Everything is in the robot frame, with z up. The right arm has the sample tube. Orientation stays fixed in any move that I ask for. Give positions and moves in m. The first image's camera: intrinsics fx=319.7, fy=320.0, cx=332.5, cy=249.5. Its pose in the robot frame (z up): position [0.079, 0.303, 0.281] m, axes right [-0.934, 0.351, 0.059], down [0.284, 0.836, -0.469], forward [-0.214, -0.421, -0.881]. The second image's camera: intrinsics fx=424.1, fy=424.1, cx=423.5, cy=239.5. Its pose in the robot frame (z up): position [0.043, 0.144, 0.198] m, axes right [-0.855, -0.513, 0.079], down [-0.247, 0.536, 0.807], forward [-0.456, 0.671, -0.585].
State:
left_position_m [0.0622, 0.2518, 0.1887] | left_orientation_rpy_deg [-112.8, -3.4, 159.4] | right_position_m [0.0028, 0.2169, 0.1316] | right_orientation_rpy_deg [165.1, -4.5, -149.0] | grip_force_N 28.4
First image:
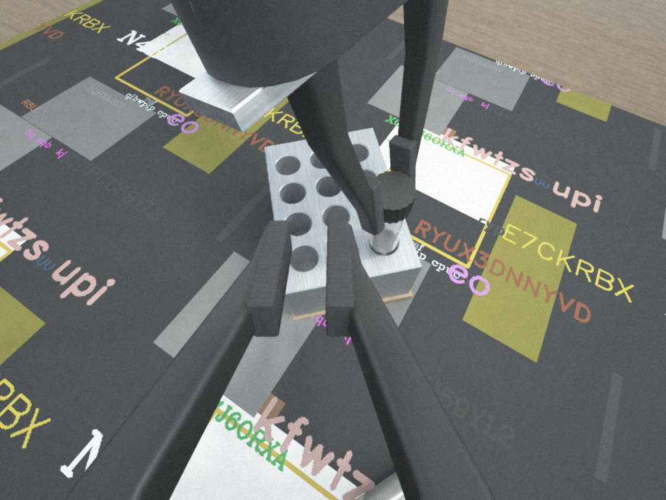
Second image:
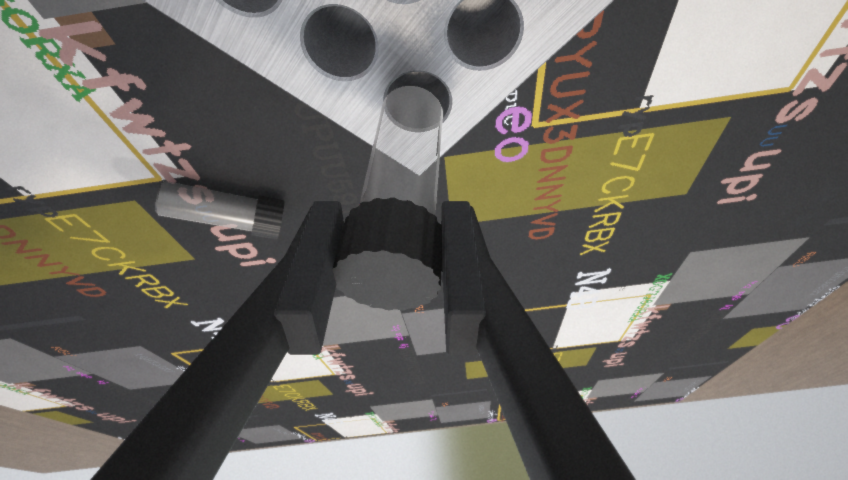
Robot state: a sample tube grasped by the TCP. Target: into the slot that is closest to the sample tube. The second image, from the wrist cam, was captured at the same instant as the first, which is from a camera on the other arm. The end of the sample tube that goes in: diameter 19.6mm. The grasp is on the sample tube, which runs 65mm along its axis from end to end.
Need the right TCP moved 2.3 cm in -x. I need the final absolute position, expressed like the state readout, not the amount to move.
[-0.0202, 0.2169, 0.1316]
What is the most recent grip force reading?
28.4 N
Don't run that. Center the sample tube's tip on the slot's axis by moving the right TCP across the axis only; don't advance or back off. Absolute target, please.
[0.0015, 0.2158, 0.1317]
